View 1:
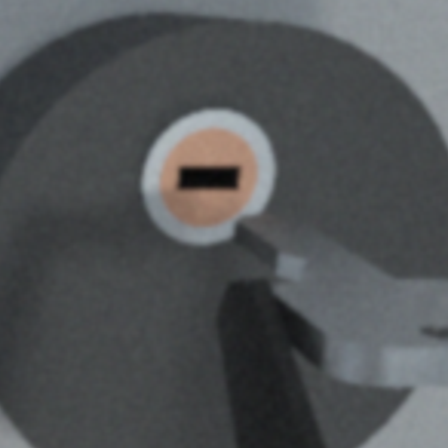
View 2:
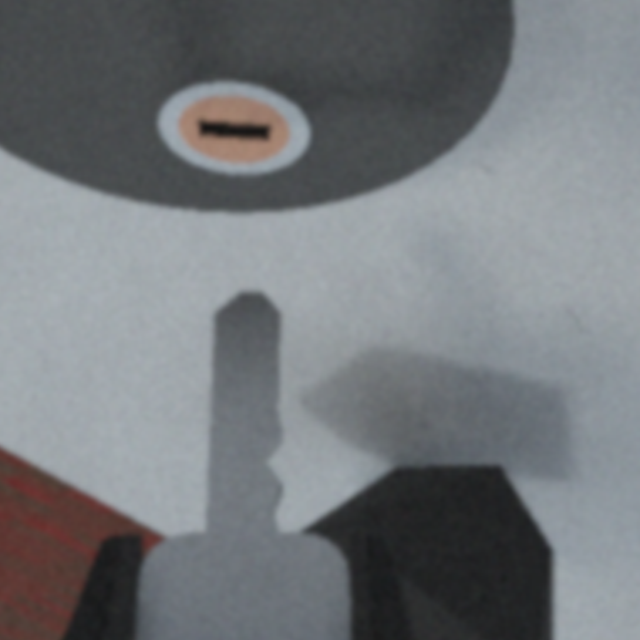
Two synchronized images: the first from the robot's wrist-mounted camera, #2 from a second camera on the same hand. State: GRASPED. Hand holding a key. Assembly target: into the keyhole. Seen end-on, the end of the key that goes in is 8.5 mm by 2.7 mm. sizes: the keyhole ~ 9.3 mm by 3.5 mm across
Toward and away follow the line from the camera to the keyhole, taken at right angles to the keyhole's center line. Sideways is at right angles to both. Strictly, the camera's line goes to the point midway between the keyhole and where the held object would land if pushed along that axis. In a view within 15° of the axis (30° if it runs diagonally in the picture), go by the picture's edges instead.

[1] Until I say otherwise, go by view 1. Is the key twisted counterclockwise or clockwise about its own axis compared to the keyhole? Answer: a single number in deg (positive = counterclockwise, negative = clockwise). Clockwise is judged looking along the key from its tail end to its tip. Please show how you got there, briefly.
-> Across its tip, its midline runs from [252, 234] to [254, 214]
Matched to the keyhole, that would run from [251, 234] to [255, 214]
So it's rolled about 2° counterclockwise
Answer: 2
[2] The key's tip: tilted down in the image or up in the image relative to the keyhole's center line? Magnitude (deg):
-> 5° up
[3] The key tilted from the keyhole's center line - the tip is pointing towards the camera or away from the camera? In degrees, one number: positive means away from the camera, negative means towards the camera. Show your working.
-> Tip at [253, 224]
30 mm back along its center line: [355, 293]
If it were straight, that would be at [376, 277]
The difference has a component of 9.8 px towards the camera
At about 8.69 px/mm, that's 9.8 / 8.69 = 1.1 mm
Its tail end leans asin(1.1 / 30) = 2° that way, so its tip points away from the camera
Answer: 2
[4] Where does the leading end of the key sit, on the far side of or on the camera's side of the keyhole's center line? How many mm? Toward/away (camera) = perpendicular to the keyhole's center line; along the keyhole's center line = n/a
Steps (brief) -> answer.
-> View 1: tip at [253, 224], keyhole at [208, 178]
View 2: tip at [251, 297], keyhole at [234, 130]
Let g be the gap along the axis, d the offset away from view 1's camera, and s the offset downward in view 1
s ≈ 3.4 mm
In view 1 it looks 7.4 mm out along the axis: 0.41 g + 0.91 d - 0.02 s = 7.4
In view 2 it looks 19.4 mm out along the axis: 0.81 g - 0.16 d - 0.57 s = 19.4
Solving: g = 25.7 mm, d = -3.4 mm
Answer: 3.4 mm to the camera's side
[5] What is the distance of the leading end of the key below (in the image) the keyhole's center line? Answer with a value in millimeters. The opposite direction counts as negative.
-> 3.4
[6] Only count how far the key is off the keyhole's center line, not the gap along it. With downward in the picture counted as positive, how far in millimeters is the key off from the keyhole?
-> +3.4 mm
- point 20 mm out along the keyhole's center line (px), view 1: [269, 201]
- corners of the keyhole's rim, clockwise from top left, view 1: [178, 165], [241, 166], [238, 190], [175, 189]
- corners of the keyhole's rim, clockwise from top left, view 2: [197, 119], [270, 124], [270, 140], [198, 135]
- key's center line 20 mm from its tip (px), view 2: [248, 448]
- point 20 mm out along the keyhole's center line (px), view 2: [219, 262]
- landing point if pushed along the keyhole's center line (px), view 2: [268, 123]
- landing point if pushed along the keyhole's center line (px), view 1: [177, 191]
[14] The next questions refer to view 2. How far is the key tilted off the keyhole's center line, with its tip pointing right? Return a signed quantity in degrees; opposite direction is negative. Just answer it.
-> -3
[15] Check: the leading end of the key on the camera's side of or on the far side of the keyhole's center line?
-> camera's side
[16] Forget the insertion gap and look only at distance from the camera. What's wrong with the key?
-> Too close to the camera.
